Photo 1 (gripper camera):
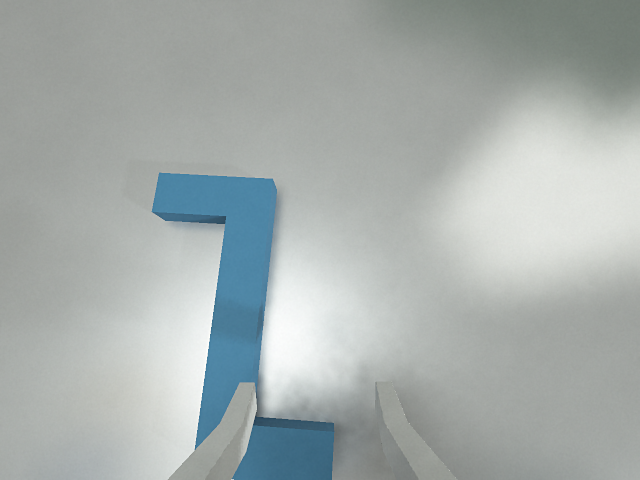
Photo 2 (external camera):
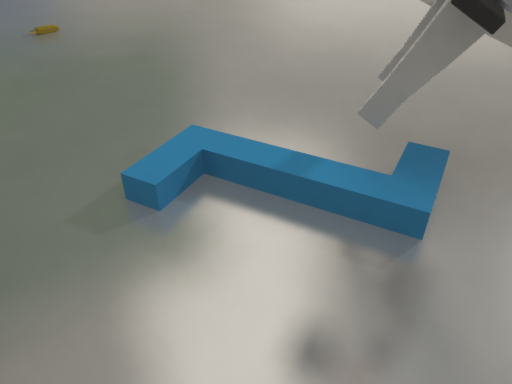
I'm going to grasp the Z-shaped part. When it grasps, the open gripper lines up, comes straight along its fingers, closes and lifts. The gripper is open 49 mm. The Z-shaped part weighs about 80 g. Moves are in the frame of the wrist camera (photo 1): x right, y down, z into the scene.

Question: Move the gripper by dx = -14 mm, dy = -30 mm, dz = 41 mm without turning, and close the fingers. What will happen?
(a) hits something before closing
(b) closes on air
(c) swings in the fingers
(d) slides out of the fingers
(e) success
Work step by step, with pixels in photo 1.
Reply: Open fingertips: [243, 305] and [336, 304]
Their height above the table: 10 mm
Way in: a finger hits the Z-shaped part at [227, 326].
Answer: a
